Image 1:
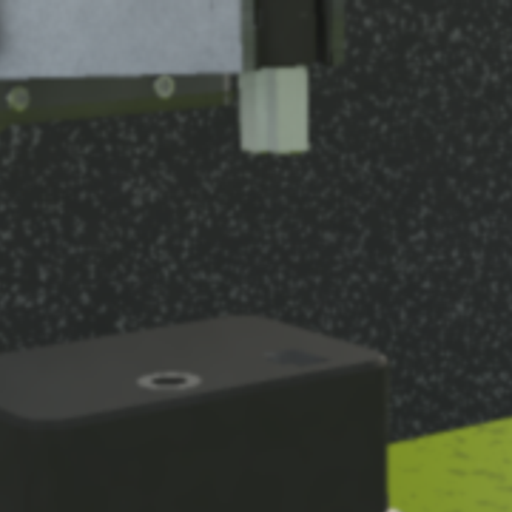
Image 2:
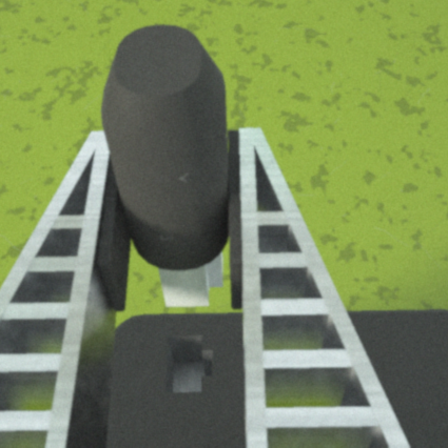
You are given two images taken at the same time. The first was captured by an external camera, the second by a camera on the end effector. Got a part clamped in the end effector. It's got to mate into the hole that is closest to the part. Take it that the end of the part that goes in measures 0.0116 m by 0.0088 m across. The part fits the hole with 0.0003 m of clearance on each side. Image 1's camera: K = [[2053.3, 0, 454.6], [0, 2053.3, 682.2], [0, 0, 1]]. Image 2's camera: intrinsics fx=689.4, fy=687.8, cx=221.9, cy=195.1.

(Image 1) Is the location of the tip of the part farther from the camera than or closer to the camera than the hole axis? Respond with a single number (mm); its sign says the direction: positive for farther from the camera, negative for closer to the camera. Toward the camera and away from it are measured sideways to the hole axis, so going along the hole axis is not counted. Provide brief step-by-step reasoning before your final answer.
Image 1: bottom at [274, 148], hole at [297, 357]
Image 2: bottom at [188, 274], hole at [184, 363]
Let g be the gap along the axis, d the offset away from image 1's camera, and s the offset to the right in image 1
s ≈ -3.4 mm
In image 1 it looks 37.7 mm out along the axis: 0.97 g + 0.24 d = 37.7
In image 2 it looks 3.4 mm across the axis (right is positive): -0.74 d - 0.67 s = 3.4
Solving: g = 39.2 mm, d = -1.5 mm
Answer: -1.5

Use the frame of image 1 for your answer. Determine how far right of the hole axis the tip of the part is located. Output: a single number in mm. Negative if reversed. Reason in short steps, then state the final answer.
Bottom at [274, 148], hole at [297, 357]
Gap along the axis ≈ 39.2 mm
Pushed straight in, it lands at [280, 359]
Its miss has a component of 17.7 px left
Scale that way ≈ 5.26 px/mm
Offset = 17.7 / 5.26 = 3.4 mm
Answer: -3.4

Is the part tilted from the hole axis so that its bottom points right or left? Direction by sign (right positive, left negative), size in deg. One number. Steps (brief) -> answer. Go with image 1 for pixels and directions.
Bottom at [274, 148]
20 mm back along its center line: [271, 34]
If it were straight, that would be at [271, 34]
The difference has a component of 0.0 px left
At about 5.6 px/mm, that's 0.0 / 5.6 = 0.0 mm
Its upper end leans asin(0.0 / 20) = 0° that way
Answer: 0

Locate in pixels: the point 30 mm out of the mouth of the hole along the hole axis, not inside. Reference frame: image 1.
[294, 198]

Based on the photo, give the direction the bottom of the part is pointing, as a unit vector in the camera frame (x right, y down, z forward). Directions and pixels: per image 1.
[-0.01, 0.92, 0.39]

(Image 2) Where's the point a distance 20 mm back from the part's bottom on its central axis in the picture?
[178, 203]

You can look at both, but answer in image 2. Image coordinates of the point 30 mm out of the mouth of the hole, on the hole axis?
[171, 296]

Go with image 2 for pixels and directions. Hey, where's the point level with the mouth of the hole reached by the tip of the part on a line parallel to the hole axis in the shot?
[201, 366]

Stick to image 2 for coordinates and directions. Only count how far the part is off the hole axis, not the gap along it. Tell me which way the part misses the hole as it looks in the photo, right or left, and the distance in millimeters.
Right, 3.4 millimeters

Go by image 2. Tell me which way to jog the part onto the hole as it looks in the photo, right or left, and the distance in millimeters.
Left, 3.4 millimeters
